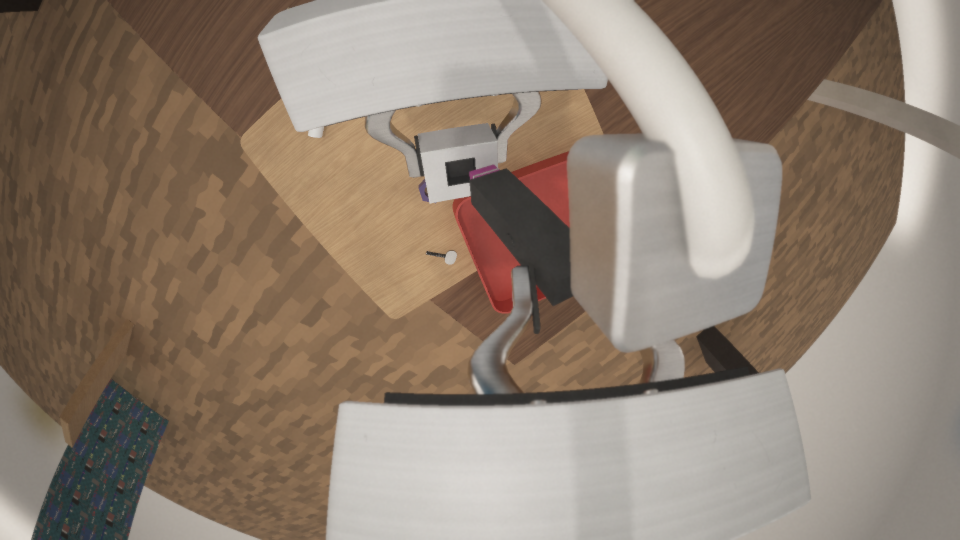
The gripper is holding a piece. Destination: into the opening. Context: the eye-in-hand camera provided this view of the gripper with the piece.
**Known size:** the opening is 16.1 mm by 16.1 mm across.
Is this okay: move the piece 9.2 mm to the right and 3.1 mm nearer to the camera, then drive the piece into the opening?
No. That move goes the wrong way. Tilt the piece's rear end 14.4° to the left, pivoting on its leading end. Move the piece 9.2 mm to the left and 3.1 mm nearer to the camera. Then push it straight in.
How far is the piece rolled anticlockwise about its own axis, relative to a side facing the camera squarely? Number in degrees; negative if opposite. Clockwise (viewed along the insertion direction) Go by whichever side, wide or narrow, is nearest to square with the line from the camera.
-32.1
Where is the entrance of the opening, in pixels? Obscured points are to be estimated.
[461, 172]
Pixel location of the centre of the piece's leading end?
[481, 178]
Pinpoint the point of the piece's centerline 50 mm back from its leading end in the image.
[534, 235]
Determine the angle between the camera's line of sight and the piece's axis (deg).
40.9°
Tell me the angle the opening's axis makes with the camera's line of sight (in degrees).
35.4°
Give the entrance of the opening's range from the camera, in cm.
18.8 cm
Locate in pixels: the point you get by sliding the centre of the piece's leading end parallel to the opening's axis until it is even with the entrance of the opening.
[478, 170]
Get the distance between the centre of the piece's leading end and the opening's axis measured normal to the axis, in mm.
9.7 mm
